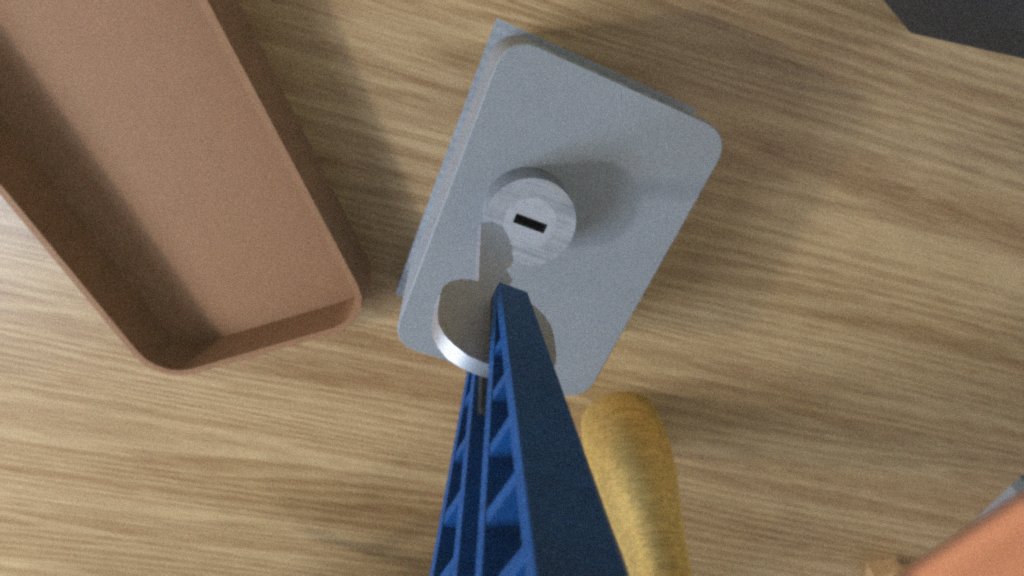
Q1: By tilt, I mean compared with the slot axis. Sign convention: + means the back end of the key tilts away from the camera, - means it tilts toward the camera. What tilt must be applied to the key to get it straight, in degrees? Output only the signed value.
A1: -8
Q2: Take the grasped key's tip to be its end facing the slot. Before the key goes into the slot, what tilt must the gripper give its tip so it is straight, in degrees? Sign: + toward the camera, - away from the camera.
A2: -8°
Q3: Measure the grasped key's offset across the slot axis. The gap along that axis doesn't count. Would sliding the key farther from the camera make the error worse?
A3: No
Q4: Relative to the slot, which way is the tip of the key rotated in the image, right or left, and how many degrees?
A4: Right, 5 degrees
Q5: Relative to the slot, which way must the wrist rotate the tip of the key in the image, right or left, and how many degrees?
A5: Left, 5 degrees
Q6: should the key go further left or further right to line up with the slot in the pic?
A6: further right
